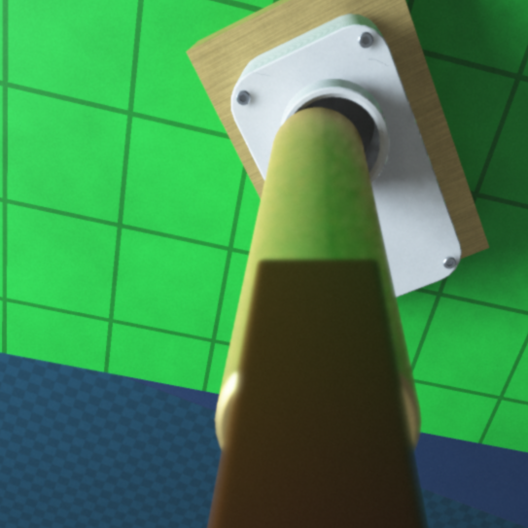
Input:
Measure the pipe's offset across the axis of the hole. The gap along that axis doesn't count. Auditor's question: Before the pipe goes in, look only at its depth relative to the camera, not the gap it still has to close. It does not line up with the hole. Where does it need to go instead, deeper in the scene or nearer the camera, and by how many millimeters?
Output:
Nearer the camera, 2 mm

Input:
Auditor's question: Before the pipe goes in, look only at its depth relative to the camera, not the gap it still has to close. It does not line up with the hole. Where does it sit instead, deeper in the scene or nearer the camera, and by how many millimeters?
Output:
Deeper in the scene, 2 mm

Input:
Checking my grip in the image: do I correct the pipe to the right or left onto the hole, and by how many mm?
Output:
Right, 5 mm

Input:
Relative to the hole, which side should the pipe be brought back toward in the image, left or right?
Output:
Right
